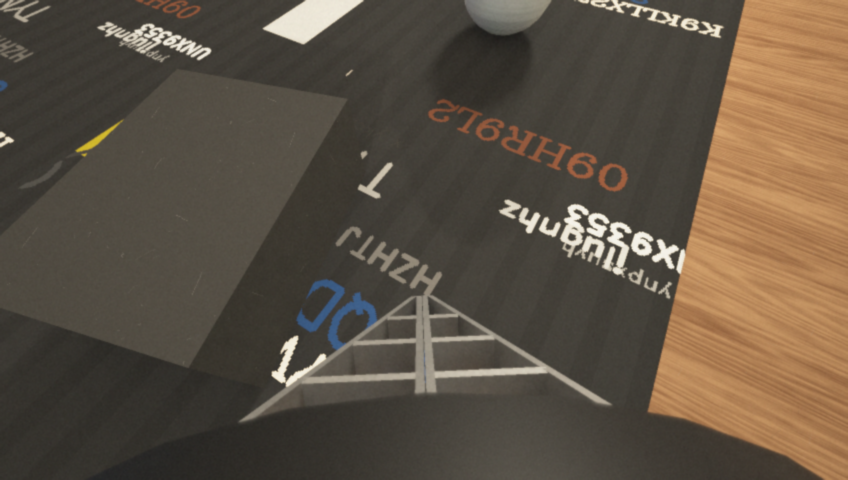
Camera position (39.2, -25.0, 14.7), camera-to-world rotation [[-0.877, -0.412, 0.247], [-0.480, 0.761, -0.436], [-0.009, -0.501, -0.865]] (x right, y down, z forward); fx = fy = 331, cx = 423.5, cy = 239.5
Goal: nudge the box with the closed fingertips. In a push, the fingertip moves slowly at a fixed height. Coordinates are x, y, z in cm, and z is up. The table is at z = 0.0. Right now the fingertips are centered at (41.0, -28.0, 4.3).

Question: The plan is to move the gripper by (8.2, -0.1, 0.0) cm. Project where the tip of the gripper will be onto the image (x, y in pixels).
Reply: (237, 211)

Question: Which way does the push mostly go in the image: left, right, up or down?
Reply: left

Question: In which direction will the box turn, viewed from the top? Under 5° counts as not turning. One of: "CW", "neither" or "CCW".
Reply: neither

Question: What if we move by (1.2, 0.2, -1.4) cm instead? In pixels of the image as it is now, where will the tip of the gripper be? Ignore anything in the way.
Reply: (392, 312)

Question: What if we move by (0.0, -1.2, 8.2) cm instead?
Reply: (460, 28)

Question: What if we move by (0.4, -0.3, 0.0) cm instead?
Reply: (415, 297)

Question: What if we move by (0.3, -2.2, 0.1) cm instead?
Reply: (445, 252)

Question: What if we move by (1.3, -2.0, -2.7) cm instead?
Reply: (420, 276)

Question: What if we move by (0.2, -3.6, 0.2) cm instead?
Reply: (463, 224)

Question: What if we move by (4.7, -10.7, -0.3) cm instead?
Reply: (443, 89)
